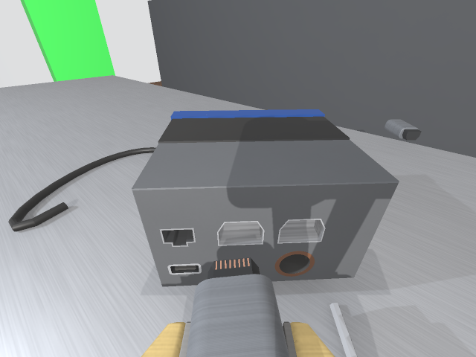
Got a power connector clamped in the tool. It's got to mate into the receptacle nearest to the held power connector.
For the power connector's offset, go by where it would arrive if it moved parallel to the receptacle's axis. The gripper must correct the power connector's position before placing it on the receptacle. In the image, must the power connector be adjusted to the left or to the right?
To the right
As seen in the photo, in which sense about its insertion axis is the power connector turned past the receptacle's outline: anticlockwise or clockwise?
anticlockwise
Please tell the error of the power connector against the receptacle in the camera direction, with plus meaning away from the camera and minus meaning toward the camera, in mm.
+1.7 mm
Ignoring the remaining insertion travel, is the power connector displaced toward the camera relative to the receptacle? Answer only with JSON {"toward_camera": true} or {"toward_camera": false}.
{"toward_camera": false}
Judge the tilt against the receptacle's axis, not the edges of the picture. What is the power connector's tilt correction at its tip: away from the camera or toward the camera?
The tip needs 7° toward the camera.
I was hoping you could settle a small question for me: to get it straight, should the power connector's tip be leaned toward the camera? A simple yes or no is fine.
Yes
